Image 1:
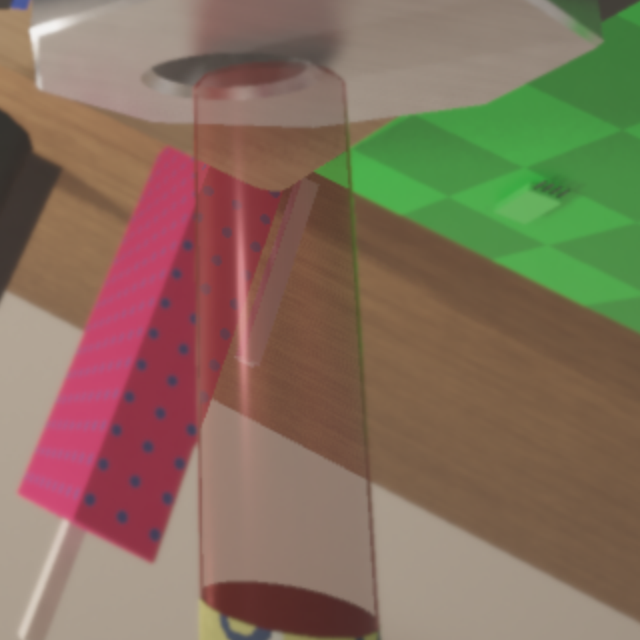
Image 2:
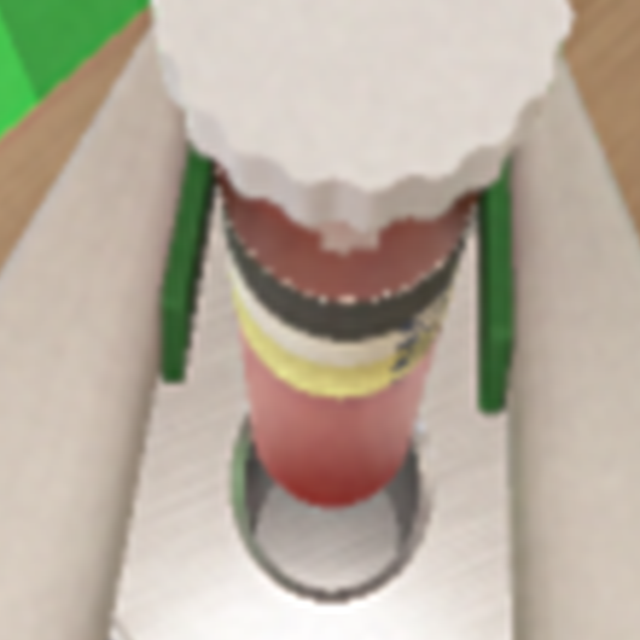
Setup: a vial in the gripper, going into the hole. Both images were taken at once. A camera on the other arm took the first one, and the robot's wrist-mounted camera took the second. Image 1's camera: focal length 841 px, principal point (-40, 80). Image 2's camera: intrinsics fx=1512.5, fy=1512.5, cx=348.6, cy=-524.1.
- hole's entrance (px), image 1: (228, 78)
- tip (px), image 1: (267, 80)
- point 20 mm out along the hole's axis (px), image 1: (232, 240)
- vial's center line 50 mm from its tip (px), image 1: (284, 542)
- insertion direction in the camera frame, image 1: [0.06, -0.96, 0.27]
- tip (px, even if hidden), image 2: (332, 413)
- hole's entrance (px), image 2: (332, 477)
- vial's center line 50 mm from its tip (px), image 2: (340, 290)
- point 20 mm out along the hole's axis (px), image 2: (335, 441)
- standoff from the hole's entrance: 1.3 mm
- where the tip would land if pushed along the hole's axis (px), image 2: (332, 416)
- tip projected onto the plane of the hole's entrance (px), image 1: (266, 70)
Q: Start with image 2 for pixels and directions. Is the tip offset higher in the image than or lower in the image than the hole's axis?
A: higher
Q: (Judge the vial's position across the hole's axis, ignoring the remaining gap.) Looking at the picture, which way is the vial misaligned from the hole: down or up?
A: Up
